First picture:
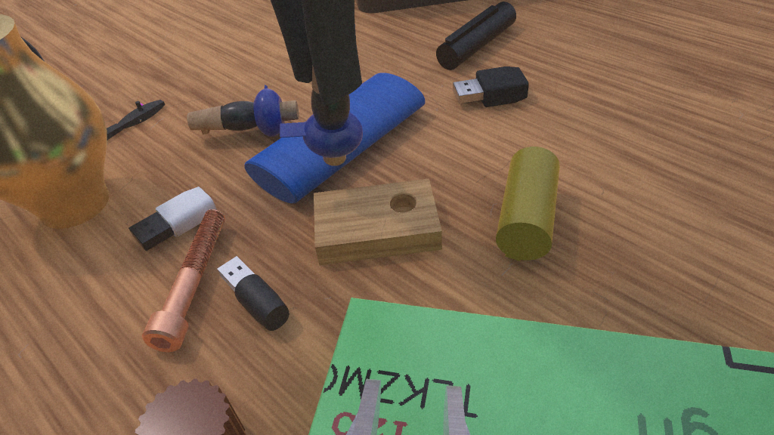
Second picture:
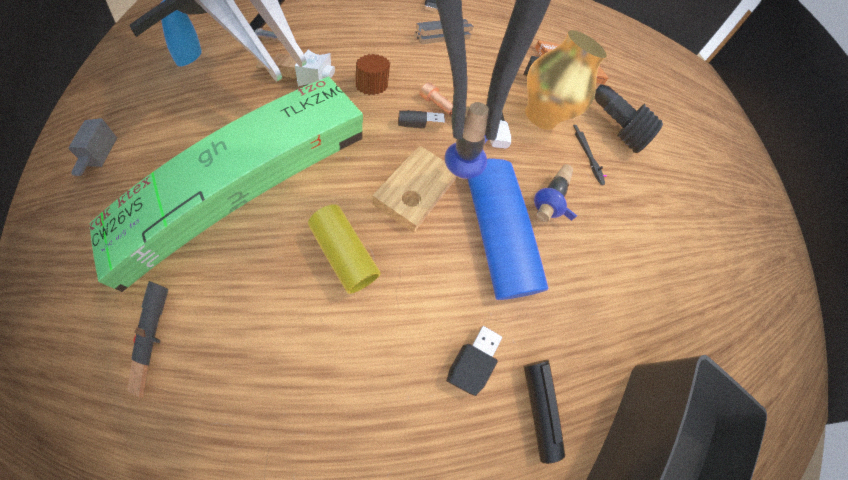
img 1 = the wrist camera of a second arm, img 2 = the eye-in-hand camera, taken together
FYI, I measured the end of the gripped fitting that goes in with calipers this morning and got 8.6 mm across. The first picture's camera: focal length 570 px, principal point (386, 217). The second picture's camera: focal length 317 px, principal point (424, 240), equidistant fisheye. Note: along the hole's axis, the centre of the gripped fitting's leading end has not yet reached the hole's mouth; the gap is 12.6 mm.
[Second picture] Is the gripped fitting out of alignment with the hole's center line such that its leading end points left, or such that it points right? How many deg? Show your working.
Leading end at (462, 173)
30 mm back along its center line: (471, 137)
If it were straight, that would be at (479, 137)
The difference has a component of 7.3 px left
At about 2.19 px/mm, that's 7.3 / 2.19 = 3.3 mm
Its tail end leans asin(3.3 / 30) = 6° that way, so its leading end points right
Answer: Right, 6°
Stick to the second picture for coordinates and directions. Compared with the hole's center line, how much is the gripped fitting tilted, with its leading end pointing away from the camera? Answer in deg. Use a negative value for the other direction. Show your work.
If it were straight, the gripped fitting would be seen about 38° from end-on
It's seen about 35° from end-on
Its tail end leans 38 - 35 = 3° closer to the camera, so its leading end points farther from the camera
Answer: +3
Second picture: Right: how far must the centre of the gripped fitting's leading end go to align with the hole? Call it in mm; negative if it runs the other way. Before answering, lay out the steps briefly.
Leading end at (462, 173), hole at (411, 198)
Gap along the axis ≈ 12.6 mm
Pushed straight in, it lands at (456, 185)
Its miss has a component of 37.8 px right
Scale that way ≈ 1.81 px/mm
Offset = 37.8 / 1.81 = 20.9 mm
Answer: -20.9
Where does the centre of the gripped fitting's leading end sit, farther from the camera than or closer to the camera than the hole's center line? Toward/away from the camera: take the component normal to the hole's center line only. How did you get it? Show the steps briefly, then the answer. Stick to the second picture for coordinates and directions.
The second picture: leading end at (462, 173), hole at (411, 198)
The first picture: leading end at (334, 158), hole at (402, 202)
Let g be the gap along the axis, d the offset away from the second picture's camera, and s the offset to the right in the second picture
s ≈ 20.8 mm
In the second picture it looks 20.0 mm out along the axis: 0.51 g + 0.86 d - 0.1 s = 20.0
In the first picture it looks 18.4 mm out along the axis: 0.72 g - 0.23 d + 0.65 s = 18.4
Solving: g = 12.6 mm, d = 18.2 mm
Answer: Farther
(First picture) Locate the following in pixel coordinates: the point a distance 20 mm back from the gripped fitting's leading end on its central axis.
(331, 116)
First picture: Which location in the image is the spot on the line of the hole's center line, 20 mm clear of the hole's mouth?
(399, 161)
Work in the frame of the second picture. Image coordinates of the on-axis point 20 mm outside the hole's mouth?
(416, 177)
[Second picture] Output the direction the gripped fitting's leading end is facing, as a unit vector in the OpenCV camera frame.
[-0.04, 0.37, 0.93]
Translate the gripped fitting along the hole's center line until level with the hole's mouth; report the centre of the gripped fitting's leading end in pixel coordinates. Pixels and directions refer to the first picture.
(339, 183)
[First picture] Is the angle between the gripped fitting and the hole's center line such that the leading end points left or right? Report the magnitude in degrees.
Left, 5°
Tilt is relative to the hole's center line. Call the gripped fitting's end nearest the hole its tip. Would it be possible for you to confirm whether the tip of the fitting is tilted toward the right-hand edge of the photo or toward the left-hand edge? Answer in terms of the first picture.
It is tilted toward the left-hand edge.
